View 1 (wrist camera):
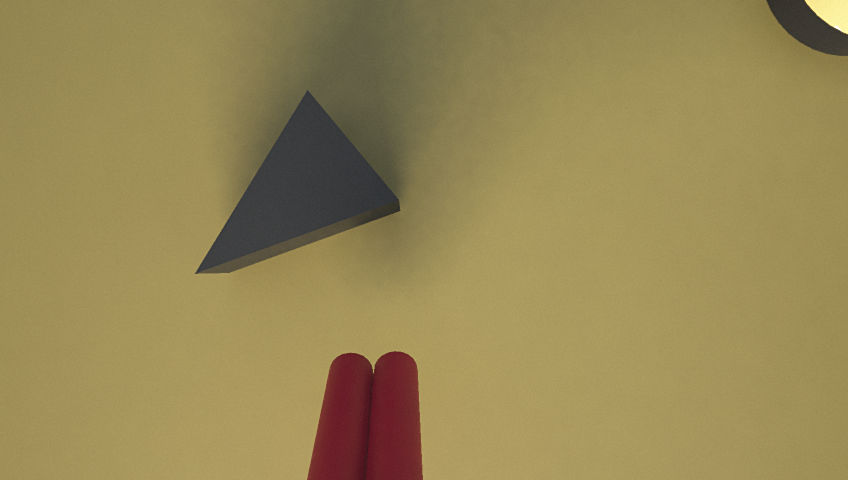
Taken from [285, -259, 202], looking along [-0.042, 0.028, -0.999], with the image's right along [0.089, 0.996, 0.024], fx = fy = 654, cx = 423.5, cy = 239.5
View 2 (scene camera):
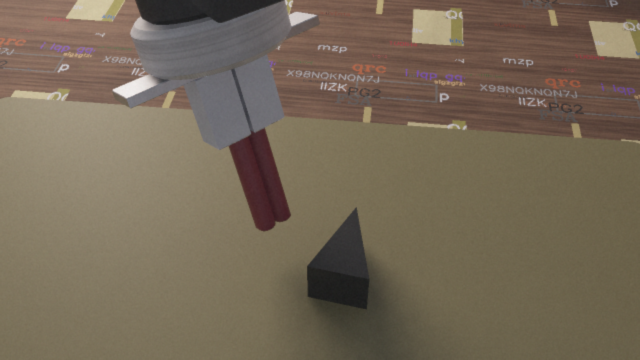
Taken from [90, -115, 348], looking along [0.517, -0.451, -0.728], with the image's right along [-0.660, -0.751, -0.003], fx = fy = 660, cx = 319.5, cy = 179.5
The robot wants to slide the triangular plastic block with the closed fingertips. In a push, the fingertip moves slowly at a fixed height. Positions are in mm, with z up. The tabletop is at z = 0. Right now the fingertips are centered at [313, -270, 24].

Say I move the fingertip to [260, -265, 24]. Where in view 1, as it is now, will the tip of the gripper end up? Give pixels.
[375, 181]

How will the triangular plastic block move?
It slides, and turns counterclockwise by about 35° (seen from above).
